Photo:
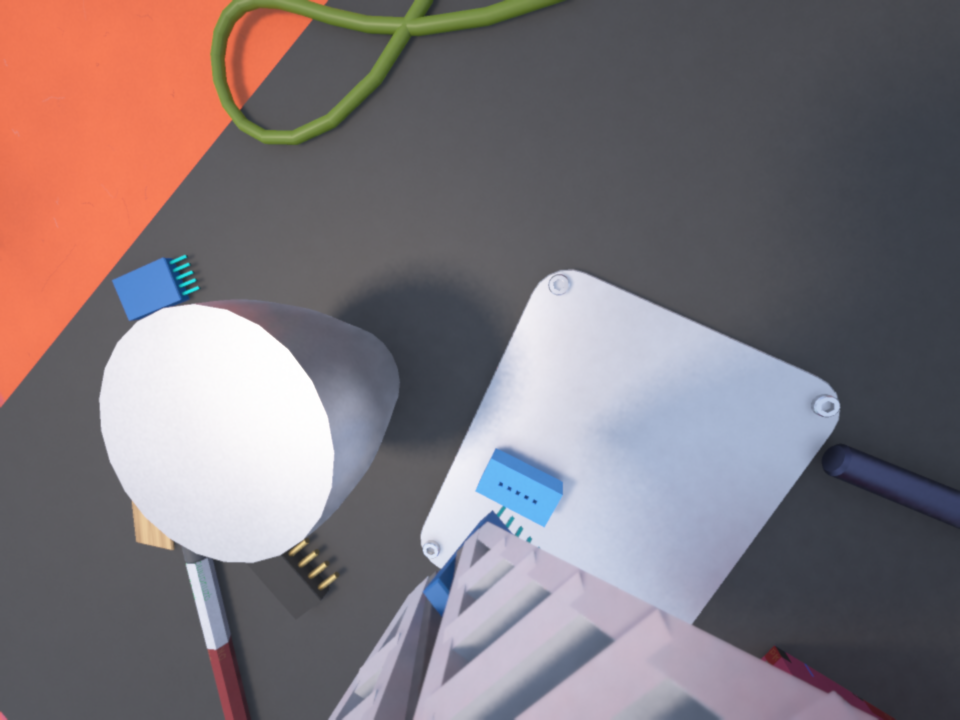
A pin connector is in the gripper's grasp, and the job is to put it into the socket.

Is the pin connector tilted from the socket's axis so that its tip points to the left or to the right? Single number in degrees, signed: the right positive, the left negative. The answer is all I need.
10.4
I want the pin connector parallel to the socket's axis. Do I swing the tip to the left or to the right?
left
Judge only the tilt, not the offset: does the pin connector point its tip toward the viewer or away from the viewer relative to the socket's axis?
away
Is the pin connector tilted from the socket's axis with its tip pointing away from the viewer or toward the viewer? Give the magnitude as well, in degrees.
away, 4.5°
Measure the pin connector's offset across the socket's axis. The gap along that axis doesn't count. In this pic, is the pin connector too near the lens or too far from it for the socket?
Too near
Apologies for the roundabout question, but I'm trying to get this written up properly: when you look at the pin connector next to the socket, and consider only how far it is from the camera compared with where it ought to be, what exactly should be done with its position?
Move it farther from the camera
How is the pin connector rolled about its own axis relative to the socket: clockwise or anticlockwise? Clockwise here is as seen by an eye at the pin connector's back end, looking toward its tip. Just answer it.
clockwise
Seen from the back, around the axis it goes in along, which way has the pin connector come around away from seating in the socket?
Clockwise
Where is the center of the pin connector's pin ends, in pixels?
(521, 528)
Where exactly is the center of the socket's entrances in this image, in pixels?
(517, 493)
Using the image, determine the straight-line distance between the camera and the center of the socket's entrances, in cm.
11.6 cm
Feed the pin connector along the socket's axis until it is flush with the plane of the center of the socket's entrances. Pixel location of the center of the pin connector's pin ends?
(531, 466)
